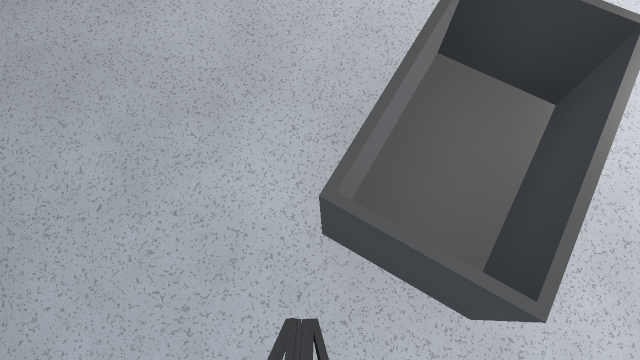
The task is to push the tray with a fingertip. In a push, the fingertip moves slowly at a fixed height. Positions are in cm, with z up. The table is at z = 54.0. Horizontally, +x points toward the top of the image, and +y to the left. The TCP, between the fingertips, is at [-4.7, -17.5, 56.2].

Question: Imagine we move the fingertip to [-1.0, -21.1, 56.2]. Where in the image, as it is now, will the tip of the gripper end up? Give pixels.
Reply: [393, 224]

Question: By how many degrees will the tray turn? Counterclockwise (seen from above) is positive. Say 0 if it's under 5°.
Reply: 0
